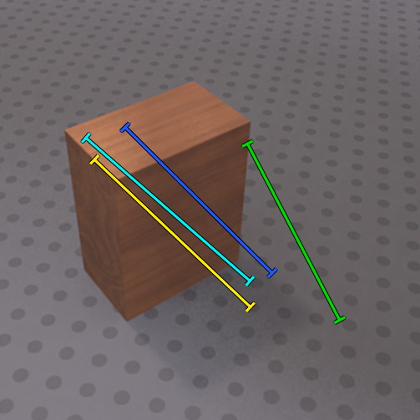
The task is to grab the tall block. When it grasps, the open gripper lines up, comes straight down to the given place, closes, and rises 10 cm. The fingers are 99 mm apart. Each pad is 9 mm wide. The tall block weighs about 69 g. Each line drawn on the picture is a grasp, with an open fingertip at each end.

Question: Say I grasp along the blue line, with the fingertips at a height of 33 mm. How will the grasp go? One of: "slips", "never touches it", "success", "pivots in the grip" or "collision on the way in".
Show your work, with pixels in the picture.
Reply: Open fingertips: (125, 127) and (272, 273)
Way in: clear.
The fingers overlap it by 35 mm from their tips.
Width at the pads: 31 mm
Once gripped, the pads press on it head-on.
Weight: about 69 g
Center of mass: (160, 201), 13 mm horizontally from the middle of where it's gripped
The pads can hold that.
Answer: success
